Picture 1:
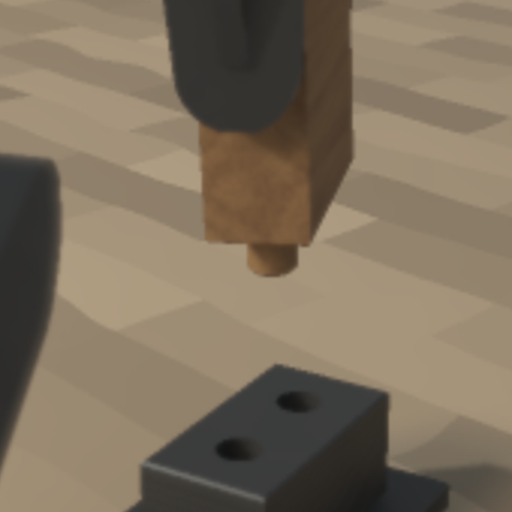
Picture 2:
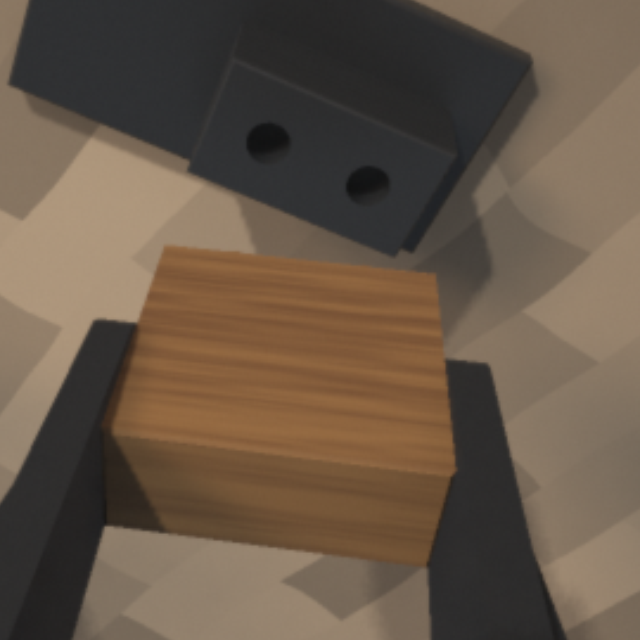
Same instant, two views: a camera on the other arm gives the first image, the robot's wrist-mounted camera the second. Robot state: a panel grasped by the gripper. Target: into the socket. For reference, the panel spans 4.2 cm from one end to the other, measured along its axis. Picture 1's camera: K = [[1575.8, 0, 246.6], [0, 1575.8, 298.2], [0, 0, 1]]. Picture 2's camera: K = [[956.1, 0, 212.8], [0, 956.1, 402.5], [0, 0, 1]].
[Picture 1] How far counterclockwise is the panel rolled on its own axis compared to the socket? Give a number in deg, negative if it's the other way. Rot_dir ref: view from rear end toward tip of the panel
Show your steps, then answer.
Across its tip, its midline runs from [262, 244] to [309, 246]
Matched to the socket, that would run from [265, 241] to [306, 248]
So it's rolled about 19° counterclockwise
So: 19
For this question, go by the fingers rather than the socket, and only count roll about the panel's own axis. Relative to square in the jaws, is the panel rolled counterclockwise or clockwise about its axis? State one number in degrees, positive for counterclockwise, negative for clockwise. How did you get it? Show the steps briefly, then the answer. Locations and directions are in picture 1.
Across its tip, its midline runs from [262, 244] to [309, 246]
Square in the fingers, that would run from [262, 244] to [309, 246]
So it's rolled about 0°
So: 0
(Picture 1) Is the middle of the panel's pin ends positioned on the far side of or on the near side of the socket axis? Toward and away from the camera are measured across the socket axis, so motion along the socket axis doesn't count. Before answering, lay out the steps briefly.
Picture 1: tip at [286, 245], socket at [270, 424]
Picture 2: tip at [296, 277], socket at [318, 165]
Let g be the gap along the axis, d the offset away from picture 1's camera, and s the offset to the right in picture 1
s ≈ 2.0 mm
In picture 1 it looks 23.6 mm out along the axis: 0.88 g + 0.47 d = 23.6
In picture 2 it looks -1.5 mm across the axis (right is positive): 0.99 d + 0.16 s = -1.5
Solving: g = 27.8 mm, d = -1.8 mm
So: near side
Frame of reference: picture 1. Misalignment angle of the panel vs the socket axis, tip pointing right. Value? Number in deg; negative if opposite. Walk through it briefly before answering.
Tip at [286, 245]
10 mm back along its center line: [283, 173]
If it were straight, that would be at [286, 173]
The difference has a component of 3.2 px left
At about 7.74 px/mm, that's 3.2 / 7.74 = 0.4 mm
Its rear end leans asin(0.4 / 10) = 2° that way, so its tip points right
So: 2
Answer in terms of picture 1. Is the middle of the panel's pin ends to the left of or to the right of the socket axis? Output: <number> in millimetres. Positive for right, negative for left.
2.0
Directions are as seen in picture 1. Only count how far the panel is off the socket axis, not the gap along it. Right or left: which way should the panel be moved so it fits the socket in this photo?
left
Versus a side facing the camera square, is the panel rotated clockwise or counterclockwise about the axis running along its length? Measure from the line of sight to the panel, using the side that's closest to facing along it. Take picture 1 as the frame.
clockwise
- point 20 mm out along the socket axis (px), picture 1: [270, 293]
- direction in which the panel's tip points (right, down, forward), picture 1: [0.04, 0.92, 0.39]
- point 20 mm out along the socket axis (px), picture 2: [312, 232]
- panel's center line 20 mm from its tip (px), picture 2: [286, 366]
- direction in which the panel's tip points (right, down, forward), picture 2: [0.13, -0.61, 0.78]
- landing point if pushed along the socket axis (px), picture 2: [307, 178]
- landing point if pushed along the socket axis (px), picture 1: [284, 431]
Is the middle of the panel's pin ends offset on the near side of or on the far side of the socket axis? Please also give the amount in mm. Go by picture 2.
far side, 2.3 mm
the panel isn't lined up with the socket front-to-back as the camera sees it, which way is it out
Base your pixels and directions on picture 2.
back, away from the camera
